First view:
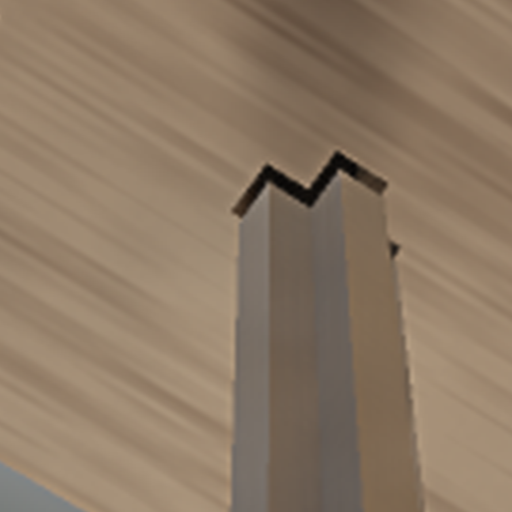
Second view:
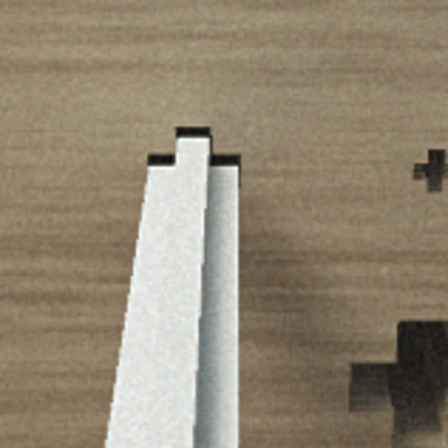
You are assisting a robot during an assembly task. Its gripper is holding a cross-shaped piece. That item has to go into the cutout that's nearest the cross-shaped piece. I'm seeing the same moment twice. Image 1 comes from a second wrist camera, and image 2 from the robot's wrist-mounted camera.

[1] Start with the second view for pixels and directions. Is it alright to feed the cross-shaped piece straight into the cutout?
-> Yes. It's lined up and straight, so guide it straight in.
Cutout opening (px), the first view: (316, 229)
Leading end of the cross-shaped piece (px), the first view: (317, 242)
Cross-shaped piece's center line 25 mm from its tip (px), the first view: (326, 444)
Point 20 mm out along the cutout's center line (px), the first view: (322, 381)
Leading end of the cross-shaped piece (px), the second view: (193, 180)
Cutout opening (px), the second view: (194, 171)
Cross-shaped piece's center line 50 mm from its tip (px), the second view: (177, 398)
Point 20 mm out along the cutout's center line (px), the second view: (188, 240)
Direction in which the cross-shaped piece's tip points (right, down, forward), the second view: [0.00, -0.45, 0.89]
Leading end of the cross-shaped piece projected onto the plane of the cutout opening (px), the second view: (194, 172)
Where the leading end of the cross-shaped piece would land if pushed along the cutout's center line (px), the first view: (317, 227)
